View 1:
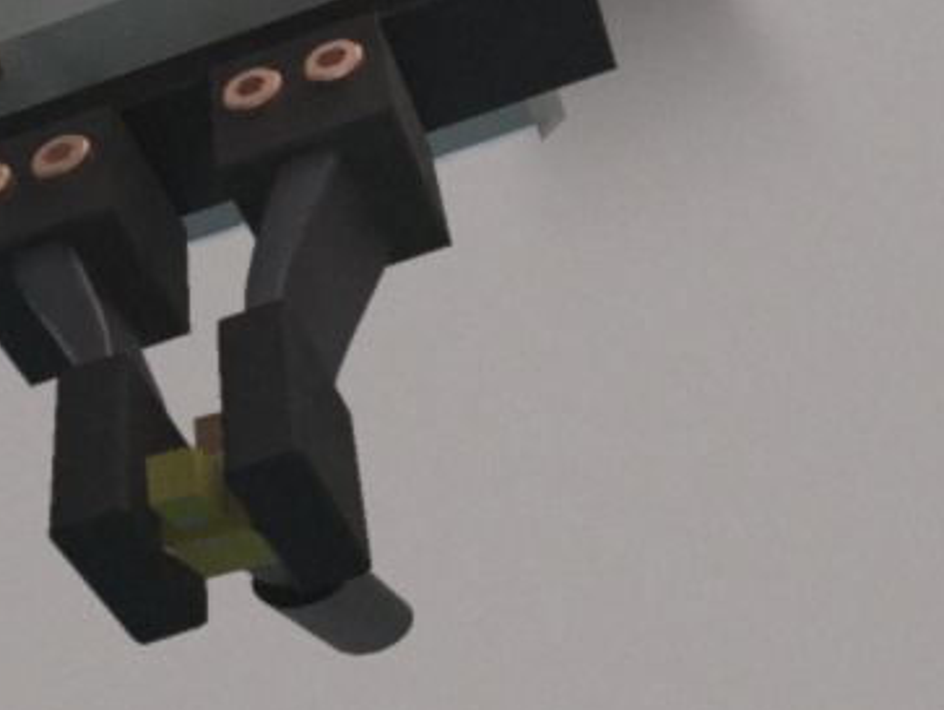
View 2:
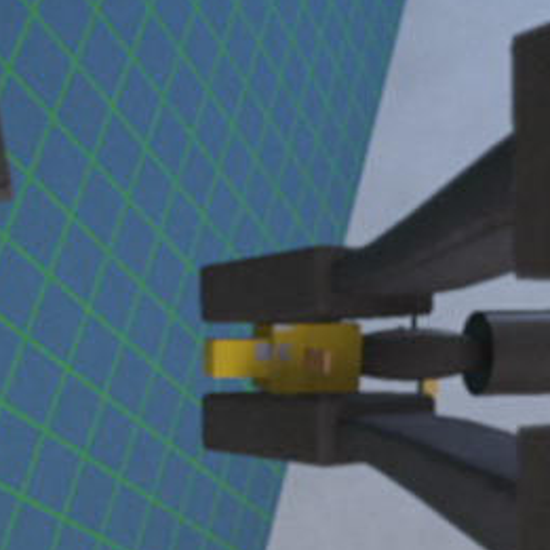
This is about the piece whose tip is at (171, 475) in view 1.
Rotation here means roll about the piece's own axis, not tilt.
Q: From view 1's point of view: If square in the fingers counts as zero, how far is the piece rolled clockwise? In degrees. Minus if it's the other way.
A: 5
